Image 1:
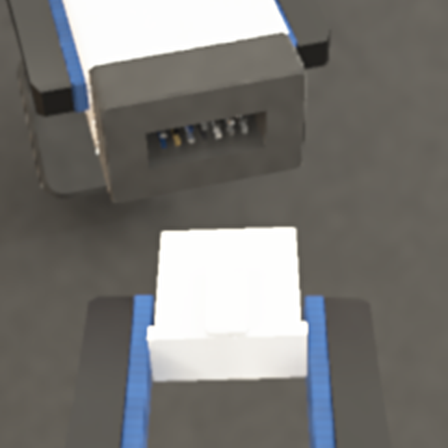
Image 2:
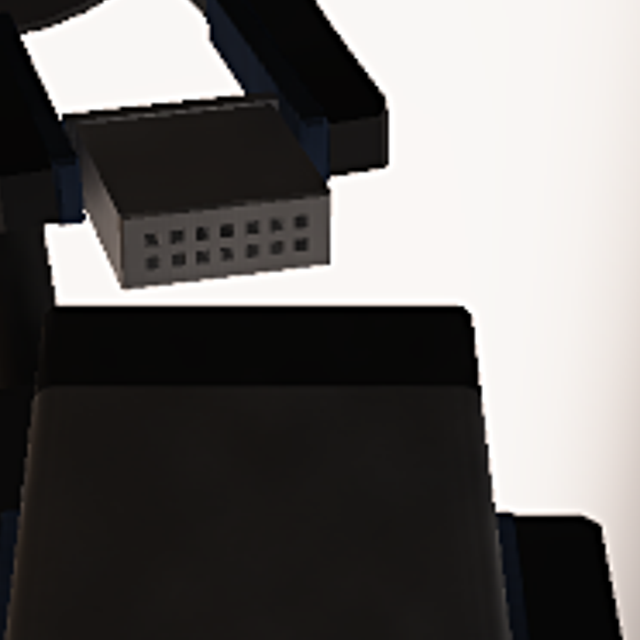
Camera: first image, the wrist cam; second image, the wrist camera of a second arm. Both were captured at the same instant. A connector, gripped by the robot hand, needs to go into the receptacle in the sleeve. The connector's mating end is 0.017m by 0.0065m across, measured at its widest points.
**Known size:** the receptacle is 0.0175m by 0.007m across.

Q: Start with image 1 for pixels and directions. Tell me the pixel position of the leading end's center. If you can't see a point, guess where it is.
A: (229, 248)

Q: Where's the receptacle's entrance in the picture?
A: (207, 140)

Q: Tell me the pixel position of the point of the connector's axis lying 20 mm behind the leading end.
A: (228, 355)

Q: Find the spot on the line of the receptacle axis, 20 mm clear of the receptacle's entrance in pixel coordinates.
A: (243, 240)

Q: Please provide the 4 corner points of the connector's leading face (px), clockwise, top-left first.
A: (162, 231), (294, 226), (294, 265), (166, 269)

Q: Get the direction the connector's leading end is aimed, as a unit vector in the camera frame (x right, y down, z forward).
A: [0.00, -0.67, 0.74]

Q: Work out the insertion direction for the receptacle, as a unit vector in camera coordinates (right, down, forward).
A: [-0.26, -0.75, 0.61]

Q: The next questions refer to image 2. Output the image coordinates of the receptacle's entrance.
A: (258, 409)

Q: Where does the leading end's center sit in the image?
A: (227, 242)

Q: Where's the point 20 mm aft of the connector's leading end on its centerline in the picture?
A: (171, 142)

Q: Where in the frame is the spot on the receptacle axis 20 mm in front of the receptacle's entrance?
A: (258, 246)

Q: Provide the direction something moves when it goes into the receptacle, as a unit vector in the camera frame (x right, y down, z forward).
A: [0.00, 0.67, -0.74]

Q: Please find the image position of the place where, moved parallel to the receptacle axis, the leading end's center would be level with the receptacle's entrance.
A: (224, 416)

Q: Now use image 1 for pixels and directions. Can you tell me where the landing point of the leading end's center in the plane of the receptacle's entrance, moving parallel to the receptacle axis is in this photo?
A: (191, 139)

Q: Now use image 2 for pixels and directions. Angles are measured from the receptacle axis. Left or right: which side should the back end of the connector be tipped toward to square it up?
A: Right

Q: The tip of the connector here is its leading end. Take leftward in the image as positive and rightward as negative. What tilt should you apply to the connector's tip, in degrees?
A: 15°

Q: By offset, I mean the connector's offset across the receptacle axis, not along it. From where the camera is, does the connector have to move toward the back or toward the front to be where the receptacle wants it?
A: front

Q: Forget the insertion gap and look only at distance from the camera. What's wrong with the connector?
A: Too far from the camera.

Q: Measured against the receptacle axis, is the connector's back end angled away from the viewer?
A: yes

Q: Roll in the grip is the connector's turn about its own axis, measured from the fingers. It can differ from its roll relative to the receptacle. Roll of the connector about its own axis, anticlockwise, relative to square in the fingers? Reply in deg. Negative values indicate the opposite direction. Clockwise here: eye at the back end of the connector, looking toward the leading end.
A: 3

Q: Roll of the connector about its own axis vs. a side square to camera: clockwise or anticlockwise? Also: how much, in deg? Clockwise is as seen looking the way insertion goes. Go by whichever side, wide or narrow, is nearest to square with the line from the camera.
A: anticlockwise, 26 deg

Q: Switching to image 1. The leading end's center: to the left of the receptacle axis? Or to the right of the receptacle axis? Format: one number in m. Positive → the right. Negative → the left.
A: -0.0022

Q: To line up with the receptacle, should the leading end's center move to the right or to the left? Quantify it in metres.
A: right, 0.0022 m
